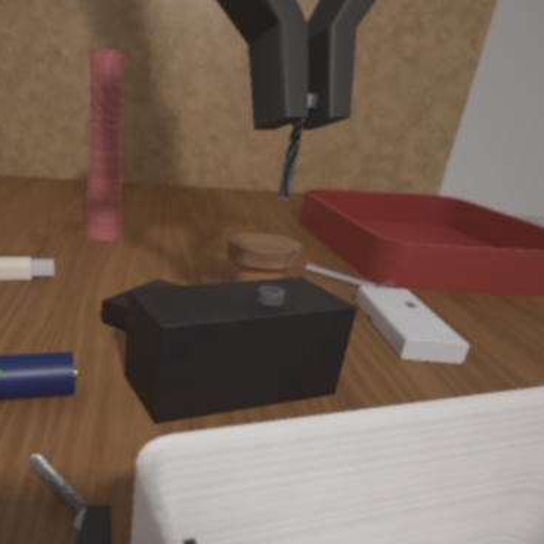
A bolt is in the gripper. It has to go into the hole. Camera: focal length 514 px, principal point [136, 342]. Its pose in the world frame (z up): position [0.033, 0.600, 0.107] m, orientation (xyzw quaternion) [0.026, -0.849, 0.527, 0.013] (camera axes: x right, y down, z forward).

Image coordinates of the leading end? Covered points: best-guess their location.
[283, 197]
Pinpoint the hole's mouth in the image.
[271, 289]
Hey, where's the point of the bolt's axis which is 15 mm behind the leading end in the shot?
[291, 156]
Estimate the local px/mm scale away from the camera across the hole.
0.8
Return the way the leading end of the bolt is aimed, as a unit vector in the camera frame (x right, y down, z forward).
[-0.08, 0.89, 0.44]
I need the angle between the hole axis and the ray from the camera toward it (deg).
71
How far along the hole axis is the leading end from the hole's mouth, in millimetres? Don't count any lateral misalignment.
36 mm
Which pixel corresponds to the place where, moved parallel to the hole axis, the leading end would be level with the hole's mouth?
[267, 287]
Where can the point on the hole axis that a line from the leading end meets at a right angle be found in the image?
[287, 199]
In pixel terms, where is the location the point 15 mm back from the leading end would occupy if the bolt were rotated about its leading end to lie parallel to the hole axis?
[290, 156]
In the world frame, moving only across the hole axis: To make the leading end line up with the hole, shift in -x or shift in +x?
-x
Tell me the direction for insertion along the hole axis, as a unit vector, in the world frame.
[0.00, 0.00, -1.00]
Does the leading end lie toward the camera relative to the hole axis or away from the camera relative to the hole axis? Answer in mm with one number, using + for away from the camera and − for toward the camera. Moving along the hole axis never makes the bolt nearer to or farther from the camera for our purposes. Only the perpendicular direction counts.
2
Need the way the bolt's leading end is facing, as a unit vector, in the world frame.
[0.03, 0.00, -1.00]
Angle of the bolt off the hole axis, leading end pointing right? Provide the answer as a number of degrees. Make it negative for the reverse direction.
-2
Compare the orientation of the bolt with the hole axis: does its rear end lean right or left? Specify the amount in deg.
2° right
